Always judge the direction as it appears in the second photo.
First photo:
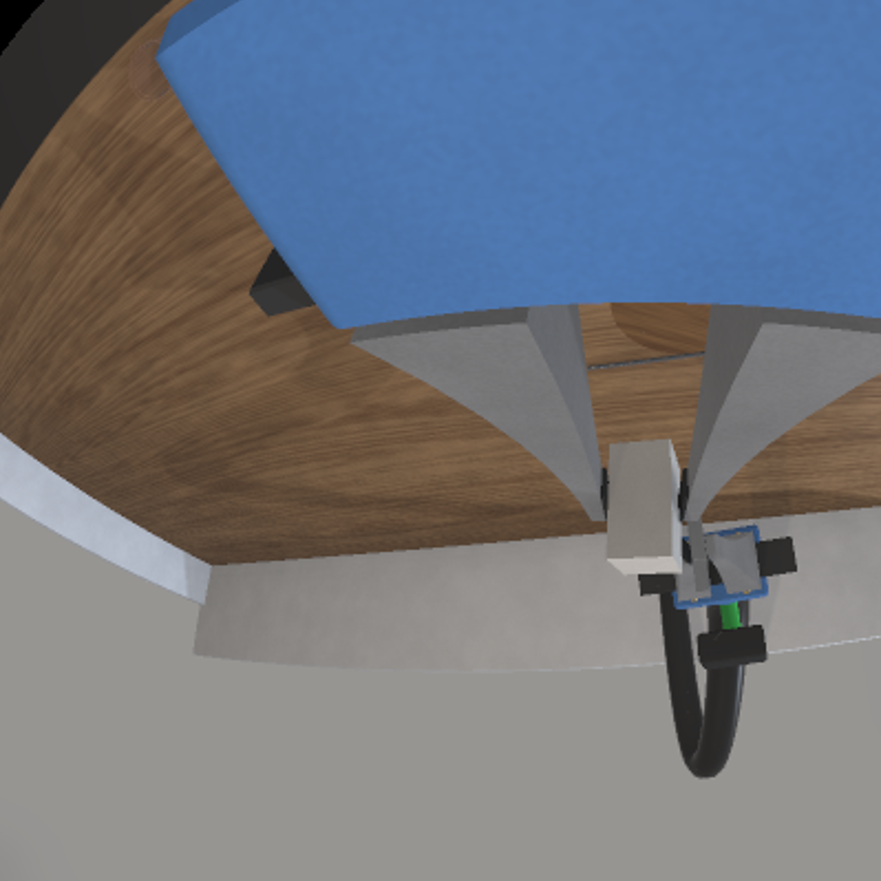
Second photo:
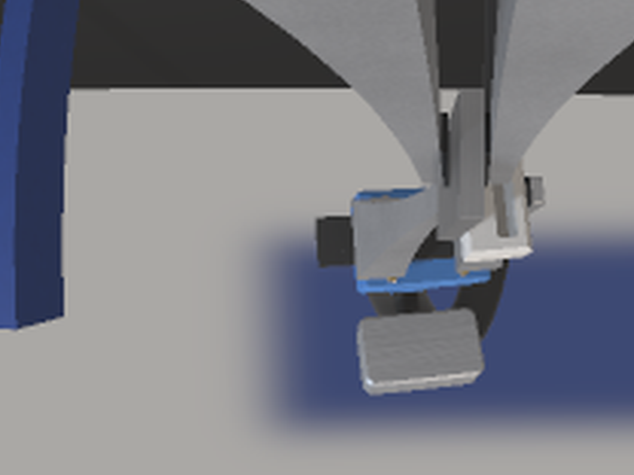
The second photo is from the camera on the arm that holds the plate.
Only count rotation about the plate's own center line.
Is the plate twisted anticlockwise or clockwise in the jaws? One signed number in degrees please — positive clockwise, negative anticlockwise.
0
